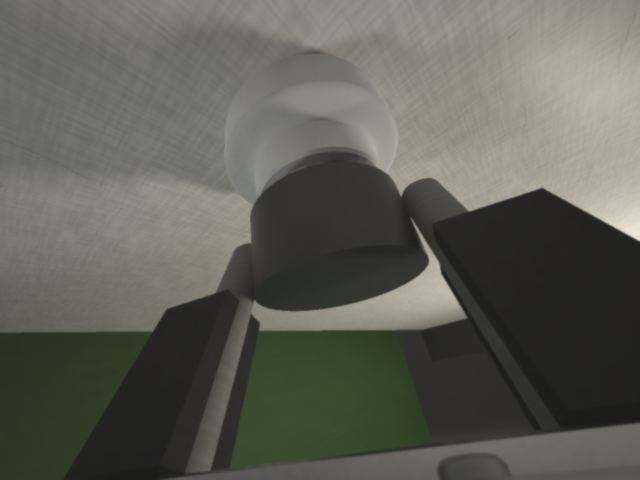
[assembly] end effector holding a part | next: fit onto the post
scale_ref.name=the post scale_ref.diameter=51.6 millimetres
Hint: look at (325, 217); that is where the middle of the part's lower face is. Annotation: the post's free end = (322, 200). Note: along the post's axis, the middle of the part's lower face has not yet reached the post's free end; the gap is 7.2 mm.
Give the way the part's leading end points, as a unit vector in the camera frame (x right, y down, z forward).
[-0.18, -0.85, 0.50]
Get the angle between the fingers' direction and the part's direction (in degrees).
26 degrees
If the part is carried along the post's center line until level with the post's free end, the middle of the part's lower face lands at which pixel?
(321, 202)
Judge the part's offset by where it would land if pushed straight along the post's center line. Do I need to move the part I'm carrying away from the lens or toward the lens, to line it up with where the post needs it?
I need to move it toward the lens.
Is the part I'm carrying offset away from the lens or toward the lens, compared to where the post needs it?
It's offset away from the lens.
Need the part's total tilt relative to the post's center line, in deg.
0 degrees
